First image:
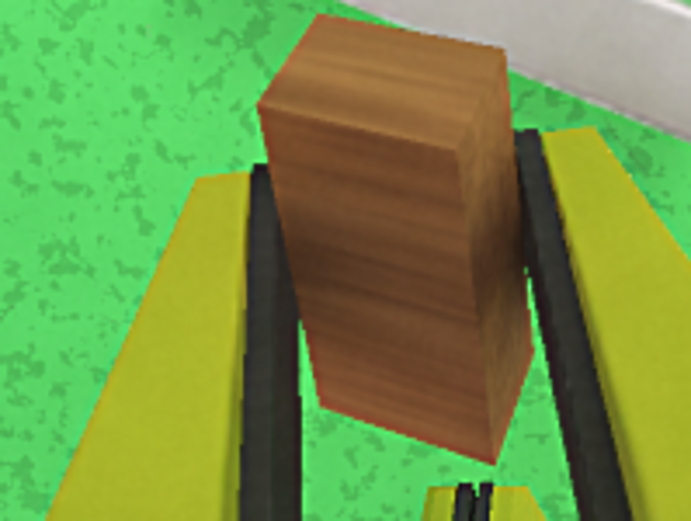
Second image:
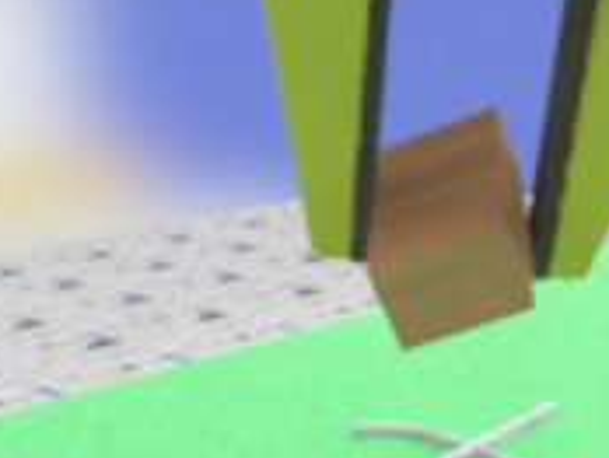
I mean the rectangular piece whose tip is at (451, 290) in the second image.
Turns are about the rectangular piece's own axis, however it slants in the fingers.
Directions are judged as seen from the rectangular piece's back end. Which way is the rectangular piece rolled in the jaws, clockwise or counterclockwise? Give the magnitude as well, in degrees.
27 deg clockwise

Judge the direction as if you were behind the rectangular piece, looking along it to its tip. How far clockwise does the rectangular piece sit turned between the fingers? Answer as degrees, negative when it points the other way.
27

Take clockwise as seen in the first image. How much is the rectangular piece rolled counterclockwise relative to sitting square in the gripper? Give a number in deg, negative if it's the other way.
-27

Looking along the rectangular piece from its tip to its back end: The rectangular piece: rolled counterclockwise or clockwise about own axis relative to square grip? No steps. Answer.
Counterclockwise
